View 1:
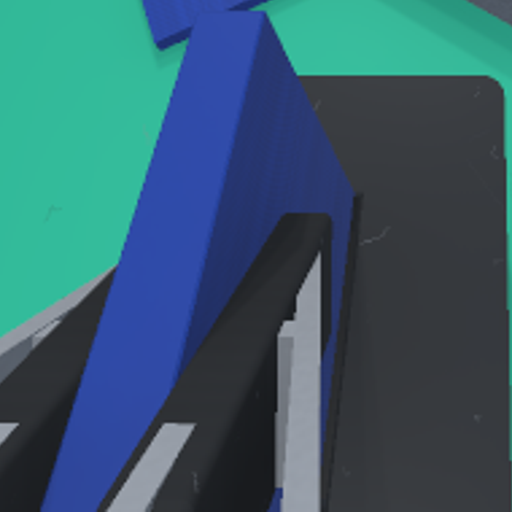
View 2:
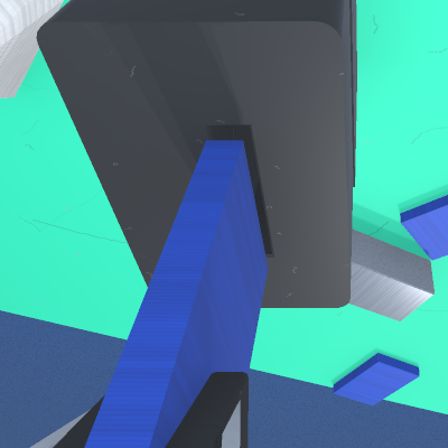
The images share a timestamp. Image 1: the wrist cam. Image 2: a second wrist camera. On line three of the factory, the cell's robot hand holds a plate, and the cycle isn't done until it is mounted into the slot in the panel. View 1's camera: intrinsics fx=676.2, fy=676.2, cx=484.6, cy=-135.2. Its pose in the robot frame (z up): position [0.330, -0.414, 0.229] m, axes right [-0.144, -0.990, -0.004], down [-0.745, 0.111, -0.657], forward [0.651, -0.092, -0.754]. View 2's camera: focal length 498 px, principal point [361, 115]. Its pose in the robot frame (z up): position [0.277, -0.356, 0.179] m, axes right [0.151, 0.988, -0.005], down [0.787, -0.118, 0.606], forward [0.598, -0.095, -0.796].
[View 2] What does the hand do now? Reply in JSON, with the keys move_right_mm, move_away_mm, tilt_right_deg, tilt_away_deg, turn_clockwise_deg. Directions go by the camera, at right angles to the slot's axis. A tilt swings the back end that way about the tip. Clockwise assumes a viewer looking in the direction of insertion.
{"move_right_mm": 0.0, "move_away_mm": 0.2, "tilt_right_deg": 0, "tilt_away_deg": 0, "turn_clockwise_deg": 0}
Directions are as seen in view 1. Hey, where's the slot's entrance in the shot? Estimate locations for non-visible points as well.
[320, 332]
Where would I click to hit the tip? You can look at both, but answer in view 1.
[315, 330]
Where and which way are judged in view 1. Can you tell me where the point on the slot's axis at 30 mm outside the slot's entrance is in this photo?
[270, 296]
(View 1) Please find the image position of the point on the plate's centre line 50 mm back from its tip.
[208, 248]
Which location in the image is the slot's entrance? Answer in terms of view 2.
[244, 198]
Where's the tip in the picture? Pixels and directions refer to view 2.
[240, 210]
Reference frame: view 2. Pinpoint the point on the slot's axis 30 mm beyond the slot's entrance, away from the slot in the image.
[206, 341]
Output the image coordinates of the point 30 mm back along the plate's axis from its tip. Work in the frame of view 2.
[200, 362]
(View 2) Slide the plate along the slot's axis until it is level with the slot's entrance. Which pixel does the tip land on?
[244, 198]
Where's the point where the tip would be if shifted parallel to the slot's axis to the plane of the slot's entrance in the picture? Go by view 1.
[319, 333]
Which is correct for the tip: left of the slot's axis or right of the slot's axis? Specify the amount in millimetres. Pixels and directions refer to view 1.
0.0 mm
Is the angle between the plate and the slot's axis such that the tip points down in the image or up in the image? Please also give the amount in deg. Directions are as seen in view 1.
0°
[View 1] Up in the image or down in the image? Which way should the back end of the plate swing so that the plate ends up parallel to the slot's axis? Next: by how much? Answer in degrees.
0°
